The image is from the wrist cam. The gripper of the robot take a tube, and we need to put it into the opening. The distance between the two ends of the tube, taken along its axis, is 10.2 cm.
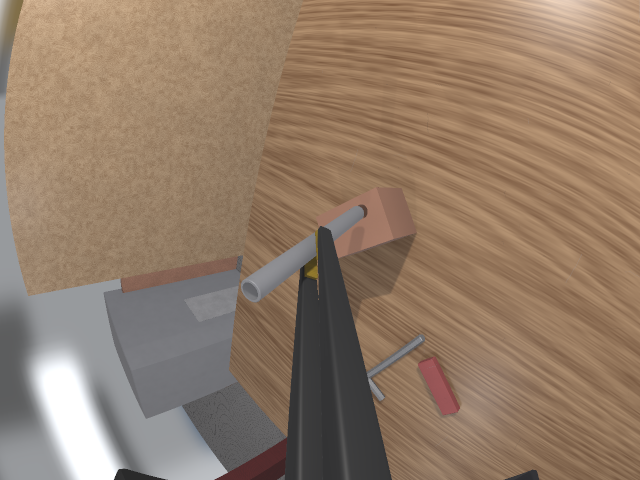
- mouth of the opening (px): [361, 211]
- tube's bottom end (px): [357, 213]
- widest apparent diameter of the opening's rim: 14 px
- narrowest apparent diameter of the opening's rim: 12 px
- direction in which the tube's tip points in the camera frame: [0.47, -0.34, 0.82]
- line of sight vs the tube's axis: 26°
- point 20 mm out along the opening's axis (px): [342, 213]
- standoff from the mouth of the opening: 9 mm
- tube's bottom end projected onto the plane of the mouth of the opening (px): [365, 212]
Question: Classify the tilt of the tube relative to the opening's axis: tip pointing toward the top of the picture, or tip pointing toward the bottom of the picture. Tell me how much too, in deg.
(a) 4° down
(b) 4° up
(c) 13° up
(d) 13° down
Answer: c
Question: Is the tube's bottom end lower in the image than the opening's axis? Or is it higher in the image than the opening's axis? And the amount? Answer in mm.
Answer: lower, 1 mm
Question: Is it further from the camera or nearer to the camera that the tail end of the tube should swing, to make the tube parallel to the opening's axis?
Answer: further
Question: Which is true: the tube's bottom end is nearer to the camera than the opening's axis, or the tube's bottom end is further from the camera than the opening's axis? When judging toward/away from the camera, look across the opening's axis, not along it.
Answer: nearer
